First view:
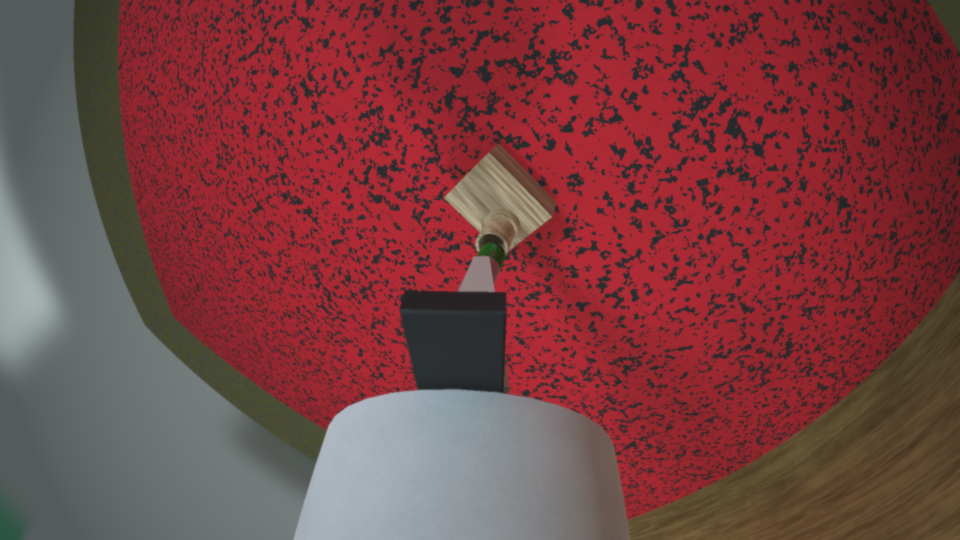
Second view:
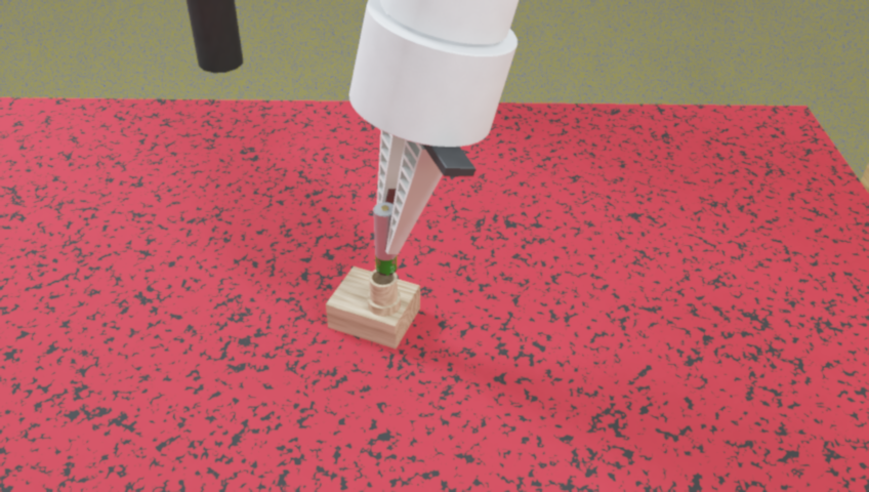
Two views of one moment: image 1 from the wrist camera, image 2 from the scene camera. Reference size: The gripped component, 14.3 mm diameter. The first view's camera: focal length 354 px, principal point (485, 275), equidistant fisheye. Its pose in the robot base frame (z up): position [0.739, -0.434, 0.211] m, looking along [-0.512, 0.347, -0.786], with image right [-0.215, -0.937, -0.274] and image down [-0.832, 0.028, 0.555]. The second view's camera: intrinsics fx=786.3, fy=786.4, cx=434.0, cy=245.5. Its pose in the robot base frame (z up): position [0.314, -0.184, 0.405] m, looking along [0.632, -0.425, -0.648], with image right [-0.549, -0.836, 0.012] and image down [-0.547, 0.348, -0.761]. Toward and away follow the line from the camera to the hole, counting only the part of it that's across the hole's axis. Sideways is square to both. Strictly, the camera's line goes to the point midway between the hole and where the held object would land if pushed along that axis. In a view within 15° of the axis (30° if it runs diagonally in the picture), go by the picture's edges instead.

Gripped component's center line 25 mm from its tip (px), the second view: (385, 239)
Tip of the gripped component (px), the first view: (492, 253)
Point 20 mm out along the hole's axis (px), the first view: (481, 265)
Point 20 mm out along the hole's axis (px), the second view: (382, 254)

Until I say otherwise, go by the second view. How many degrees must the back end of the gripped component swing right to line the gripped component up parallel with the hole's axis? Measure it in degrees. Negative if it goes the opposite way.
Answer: 0
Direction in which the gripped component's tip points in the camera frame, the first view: [0.27, -0.56, 0.78]

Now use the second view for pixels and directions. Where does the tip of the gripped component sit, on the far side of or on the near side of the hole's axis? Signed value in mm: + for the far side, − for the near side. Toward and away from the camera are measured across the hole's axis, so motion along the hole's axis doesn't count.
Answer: 0.5

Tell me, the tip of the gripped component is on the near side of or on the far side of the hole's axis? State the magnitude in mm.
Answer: Far side, 0.5 mm
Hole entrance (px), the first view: (491, 246)
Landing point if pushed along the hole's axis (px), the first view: (496, 247)
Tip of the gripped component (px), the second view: (386, 268)
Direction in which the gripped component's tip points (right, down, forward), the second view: [-0.02, 0.76, 0.65]
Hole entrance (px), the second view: (383, 277)
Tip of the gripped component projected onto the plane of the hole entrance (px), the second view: (386, 276)

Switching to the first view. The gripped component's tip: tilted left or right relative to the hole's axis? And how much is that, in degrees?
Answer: 0°
